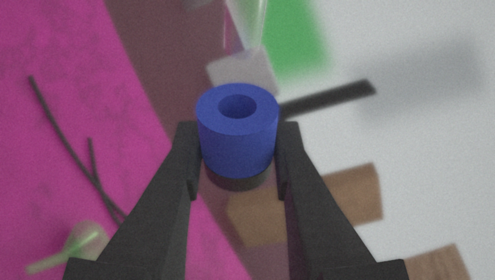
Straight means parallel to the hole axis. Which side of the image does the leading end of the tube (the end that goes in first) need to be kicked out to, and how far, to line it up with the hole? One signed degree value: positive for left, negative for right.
-4°
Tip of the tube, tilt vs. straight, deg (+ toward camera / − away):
-15°
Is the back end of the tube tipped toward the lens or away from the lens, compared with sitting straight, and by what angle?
Toward the lens, 15°
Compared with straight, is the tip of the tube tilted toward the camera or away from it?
The tip is tilted 15° away from the camera.
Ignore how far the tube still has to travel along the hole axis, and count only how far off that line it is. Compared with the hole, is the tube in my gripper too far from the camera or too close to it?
It's too far from the camera.
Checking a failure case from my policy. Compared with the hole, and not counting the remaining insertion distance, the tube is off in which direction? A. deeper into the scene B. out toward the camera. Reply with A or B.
A
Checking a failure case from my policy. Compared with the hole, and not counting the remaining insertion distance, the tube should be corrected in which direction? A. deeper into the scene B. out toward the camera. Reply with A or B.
B
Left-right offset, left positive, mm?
-1 mm
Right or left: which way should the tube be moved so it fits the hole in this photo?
left
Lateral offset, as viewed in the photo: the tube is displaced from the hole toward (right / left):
Right
